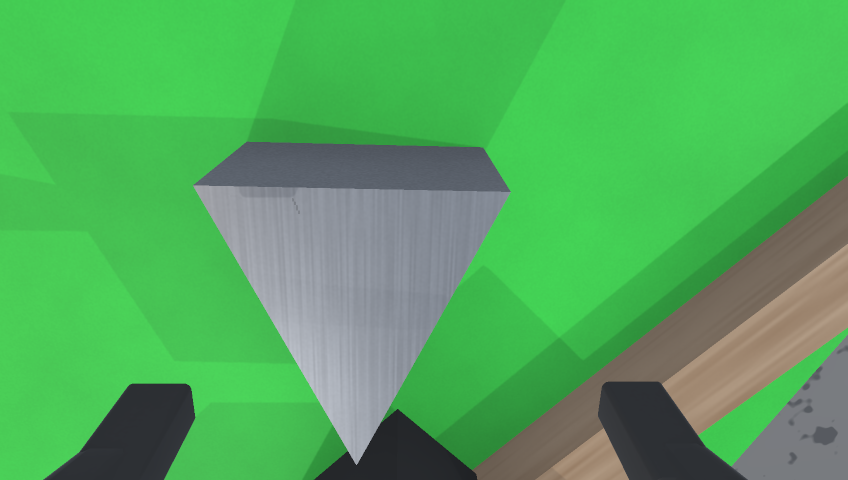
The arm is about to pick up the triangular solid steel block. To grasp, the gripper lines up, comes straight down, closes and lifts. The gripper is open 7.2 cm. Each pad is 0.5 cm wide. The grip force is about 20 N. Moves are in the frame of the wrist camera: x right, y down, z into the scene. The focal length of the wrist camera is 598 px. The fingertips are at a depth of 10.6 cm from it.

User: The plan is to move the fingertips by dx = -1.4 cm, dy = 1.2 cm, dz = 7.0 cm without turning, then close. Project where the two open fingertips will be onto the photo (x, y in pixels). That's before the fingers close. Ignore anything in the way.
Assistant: [239, 377] and [483, 376]

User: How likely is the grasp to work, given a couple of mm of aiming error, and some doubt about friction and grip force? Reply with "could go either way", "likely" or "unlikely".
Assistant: unlikely

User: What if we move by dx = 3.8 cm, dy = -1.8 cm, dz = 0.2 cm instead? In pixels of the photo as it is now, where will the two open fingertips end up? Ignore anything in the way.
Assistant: [408, 300] and [801, 301]

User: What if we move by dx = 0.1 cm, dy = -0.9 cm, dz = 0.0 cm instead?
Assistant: [200, 349] and [604, 348]

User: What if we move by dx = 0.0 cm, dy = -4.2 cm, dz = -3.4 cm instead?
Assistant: [82, 126] and [674, 133]

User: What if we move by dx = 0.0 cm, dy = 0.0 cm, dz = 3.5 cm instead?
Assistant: [251, 361] and [556, 360]

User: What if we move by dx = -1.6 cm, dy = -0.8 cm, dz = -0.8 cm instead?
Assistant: [77, 365] and [520, 364]

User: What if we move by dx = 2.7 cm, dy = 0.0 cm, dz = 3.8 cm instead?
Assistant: [367, 358] and [664, 358]

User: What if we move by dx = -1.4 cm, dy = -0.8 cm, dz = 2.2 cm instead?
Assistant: [166, 335] and [503, 334]
